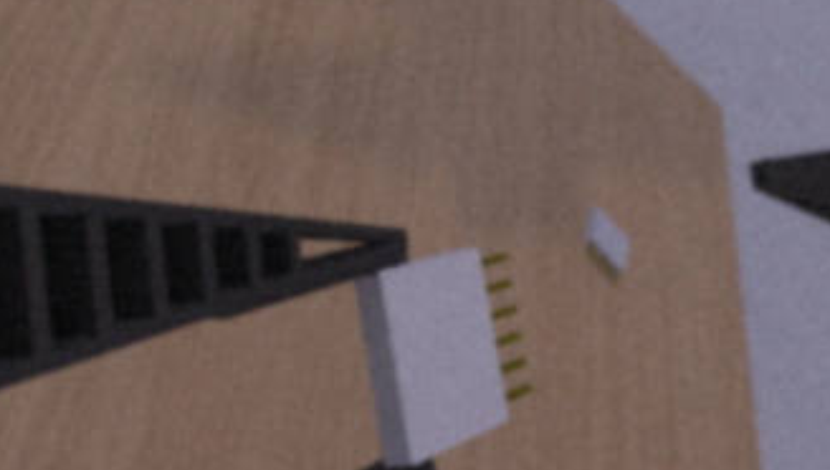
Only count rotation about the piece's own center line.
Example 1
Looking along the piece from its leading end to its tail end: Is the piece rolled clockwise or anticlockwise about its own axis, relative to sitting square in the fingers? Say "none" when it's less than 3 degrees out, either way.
clockwise
